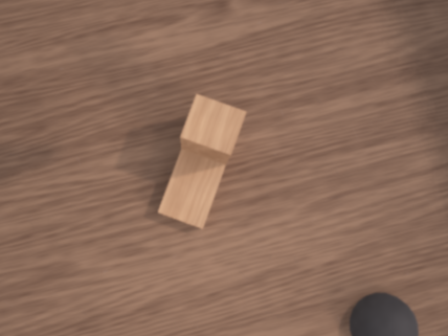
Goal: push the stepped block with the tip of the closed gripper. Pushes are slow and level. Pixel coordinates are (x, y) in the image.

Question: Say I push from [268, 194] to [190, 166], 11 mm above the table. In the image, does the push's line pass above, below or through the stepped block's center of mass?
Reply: Below it

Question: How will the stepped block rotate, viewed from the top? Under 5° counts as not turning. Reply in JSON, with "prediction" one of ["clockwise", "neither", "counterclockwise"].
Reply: {"prediction": "clockwise"}
